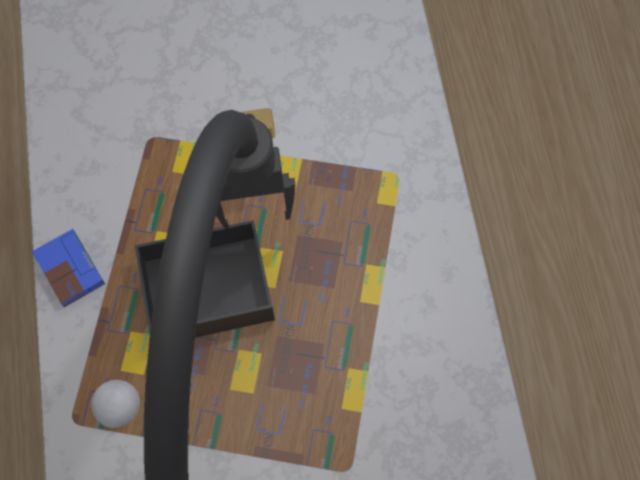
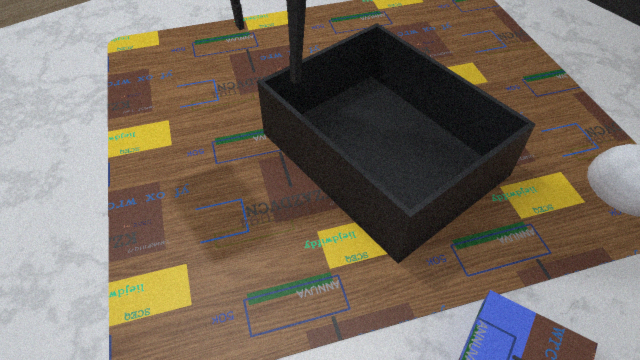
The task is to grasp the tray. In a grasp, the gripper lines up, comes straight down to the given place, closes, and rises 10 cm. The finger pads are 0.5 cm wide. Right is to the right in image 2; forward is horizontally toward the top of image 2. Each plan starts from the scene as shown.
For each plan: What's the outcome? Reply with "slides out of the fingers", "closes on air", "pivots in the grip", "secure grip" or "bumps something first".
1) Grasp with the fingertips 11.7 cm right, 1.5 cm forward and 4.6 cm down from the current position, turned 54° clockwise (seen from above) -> pivots in the grip
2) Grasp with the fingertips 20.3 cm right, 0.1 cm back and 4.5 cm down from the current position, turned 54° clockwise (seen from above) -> bumps something first
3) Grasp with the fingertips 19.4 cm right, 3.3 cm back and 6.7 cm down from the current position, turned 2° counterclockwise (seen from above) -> closes on air
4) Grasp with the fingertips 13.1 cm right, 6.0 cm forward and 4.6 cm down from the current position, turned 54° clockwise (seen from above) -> pivots in the grip
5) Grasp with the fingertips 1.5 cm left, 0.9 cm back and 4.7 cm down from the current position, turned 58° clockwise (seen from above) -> closes on air
